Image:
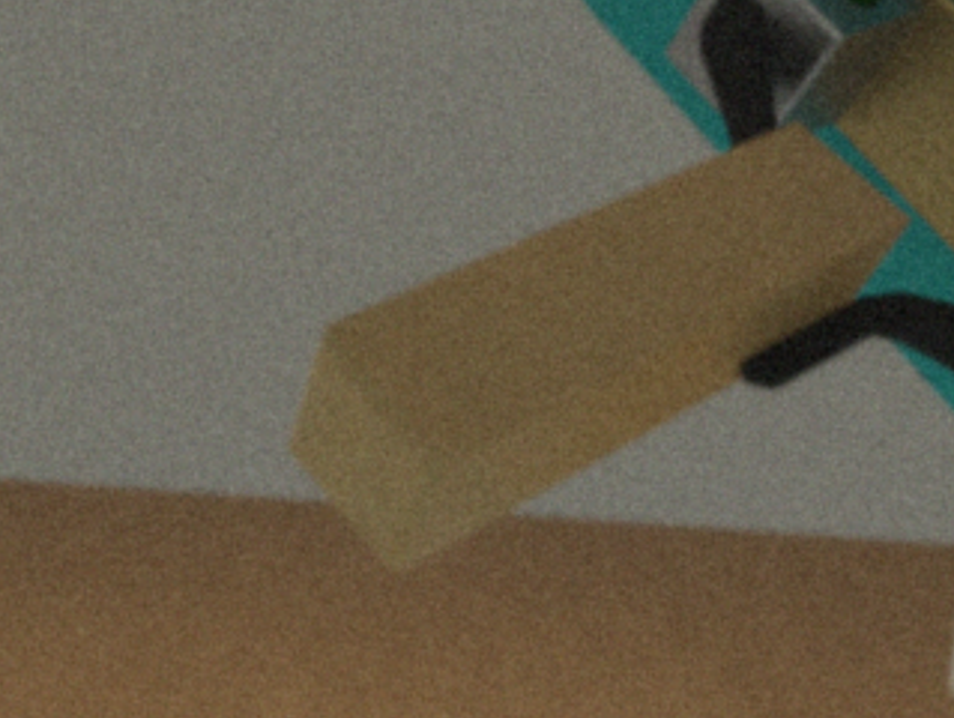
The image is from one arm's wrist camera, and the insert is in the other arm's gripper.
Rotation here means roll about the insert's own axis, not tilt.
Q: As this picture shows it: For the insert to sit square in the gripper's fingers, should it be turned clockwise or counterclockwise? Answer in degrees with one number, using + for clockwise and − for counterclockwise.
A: +6
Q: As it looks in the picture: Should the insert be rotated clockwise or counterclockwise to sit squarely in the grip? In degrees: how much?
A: Clockwise, 6°
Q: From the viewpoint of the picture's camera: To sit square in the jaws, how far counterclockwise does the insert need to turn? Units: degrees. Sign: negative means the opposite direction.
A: -6
